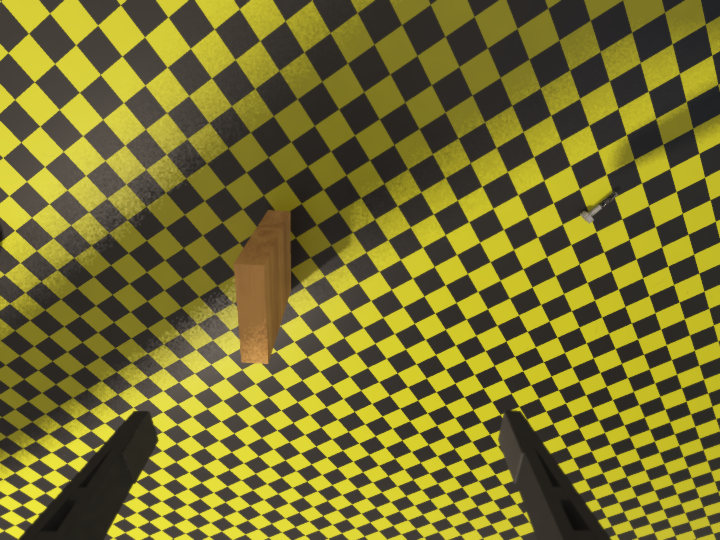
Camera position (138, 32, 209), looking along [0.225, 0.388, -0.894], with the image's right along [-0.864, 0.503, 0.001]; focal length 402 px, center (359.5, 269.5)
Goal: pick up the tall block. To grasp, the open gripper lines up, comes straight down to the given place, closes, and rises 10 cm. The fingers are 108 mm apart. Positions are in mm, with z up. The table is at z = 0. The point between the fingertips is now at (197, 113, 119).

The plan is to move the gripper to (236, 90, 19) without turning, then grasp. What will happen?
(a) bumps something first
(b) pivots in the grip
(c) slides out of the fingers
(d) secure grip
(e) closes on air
d

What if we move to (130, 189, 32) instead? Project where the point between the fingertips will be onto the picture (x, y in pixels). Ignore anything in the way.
(518, 339)

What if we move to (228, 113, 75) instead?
(272, 370)
